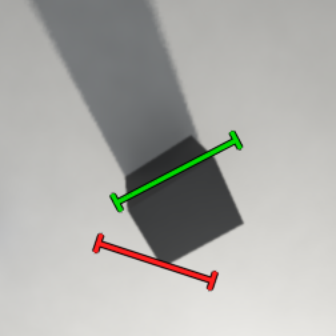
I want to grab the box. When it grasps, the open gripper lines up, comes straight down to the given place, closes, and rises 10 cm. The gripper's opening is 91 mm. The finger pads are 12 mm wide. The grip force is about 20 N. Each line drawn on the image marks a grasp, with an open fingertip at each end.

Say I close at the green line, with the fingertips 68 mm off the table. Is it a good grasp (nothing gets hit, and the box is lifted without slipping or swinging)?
Yes.
